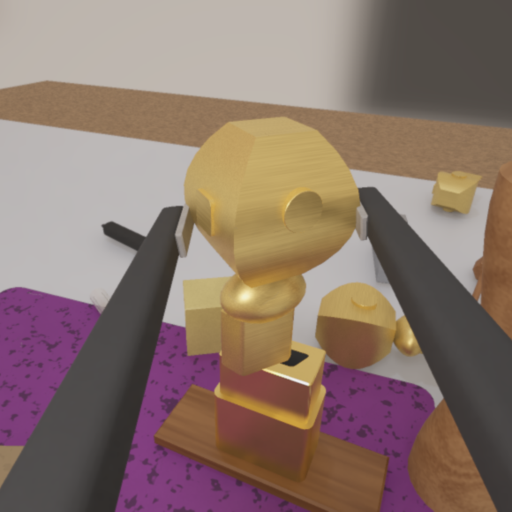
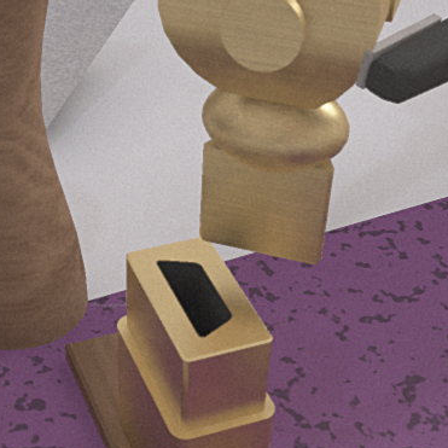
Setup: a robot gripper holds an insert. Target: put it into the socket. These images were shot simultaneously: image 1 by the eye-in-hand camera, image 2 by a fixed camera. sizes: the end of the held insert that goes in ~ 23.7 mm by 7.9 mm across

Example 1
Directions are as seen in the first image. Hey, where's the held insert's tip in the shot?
(260, 360)
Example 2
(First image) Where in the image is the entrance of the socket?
(272, 352)
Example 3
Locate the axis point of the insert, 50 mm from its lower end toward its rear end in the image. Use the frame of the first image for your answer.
(267, 214)
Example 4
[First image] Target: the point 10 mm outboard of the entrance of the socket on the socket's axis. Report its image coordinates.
(274, 329)
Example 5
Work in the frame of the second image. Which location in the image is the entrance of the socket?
(196, 293)
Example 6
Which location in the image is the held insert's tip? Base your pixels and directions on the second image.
(263, 241)
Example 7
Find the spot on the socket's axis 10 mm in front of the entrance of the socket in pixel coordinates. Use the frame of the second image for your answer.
(198, 252)
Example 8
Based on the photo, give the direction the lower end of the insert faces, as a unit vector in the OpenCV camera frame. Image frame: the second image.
[-0.03, 0.72, 0.69]
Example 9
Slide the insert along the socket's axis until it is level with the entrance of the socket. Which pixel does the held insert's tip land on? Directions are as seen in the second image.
(260, 276)
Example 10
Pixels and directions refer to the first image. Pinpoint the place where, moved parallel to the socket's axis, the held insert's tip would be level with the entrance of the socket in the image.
(259, 379)
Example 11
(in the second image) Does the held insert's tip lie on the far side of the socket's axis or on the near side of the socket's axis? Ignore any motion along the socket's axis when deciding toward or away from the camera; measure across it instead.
far side
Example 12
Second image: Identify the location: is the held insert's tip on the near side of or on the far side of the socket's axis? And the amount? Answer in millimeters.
far side, 6.7 mm
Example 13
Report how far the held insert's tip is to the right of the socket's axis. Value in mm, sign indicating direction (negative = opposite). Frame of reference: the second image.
12.0
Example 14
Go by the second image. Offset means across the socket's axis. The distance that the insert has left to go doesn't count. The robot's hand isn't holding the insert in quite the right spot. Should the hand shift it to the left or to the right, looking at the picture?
It should shift it to the left.
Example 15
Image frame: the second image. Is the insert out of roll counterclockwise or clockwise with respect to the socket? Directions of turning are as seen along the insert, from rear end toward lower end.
counterclockwise
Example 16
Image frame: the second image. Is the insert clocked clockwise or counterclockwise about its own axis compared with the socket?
counterclockwise
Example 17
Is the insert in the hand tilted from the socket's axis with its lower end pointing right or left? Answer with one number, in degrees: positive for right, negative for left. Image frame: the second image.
0
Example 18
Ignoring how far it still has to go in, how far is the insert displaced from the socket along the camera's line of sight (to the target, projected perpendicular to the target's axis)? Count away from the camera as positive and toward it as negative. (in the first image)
-13.2 mm
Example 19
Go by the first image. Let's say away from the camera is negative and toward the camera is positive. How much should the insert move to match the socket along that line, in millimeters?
-13.2 mm
